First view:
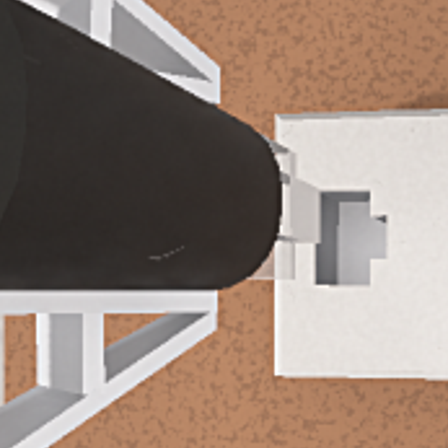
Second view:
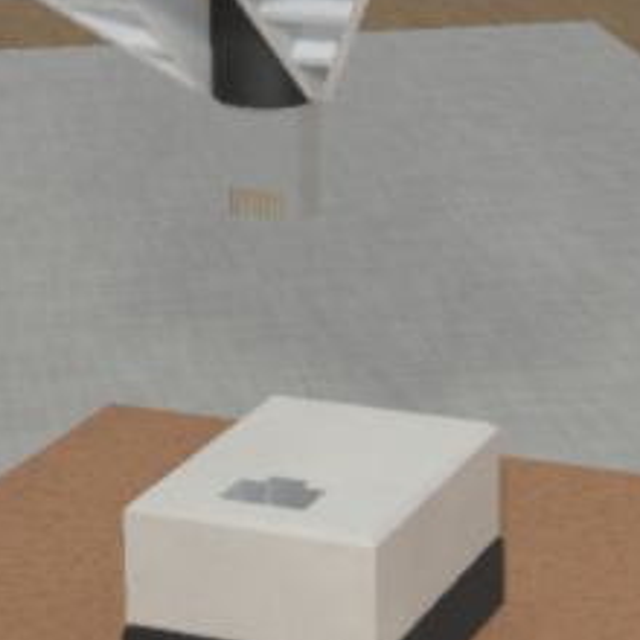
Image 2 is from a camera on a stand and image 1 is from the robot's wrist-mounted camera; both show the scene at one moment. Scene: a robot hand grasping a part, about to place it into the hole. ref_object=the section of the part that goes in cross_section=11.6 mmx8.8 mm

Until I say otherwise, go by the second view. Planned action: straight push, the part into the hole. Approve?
Yes. It's lined up and straight, so guide it straight in.

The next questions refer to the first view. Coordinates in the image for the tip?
(261, 217)

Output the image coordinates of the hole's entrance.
(342, 237)

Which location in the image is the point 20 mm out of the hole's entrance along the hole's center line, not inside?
(305, 227)

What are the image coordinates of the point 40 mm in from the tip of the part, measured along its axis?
(58, 163)

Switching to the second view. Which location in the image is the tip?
(267, 214)

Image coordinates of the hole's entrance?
(272, 494)

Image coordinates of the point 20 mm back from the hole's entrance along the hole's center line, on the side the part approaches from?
(269, 343)

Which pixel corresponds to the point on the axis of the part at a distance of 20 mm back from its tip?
(265, 58)

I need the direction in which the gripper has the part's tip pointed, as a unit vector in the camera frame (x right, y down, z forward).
[0.01, 0.99, 0.15]

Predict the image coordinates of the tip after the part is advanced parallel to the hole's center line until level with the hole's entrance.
(273, 494)

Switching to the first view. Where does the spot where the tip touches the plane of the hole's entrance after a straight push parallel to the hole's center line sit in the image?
(342, 239)
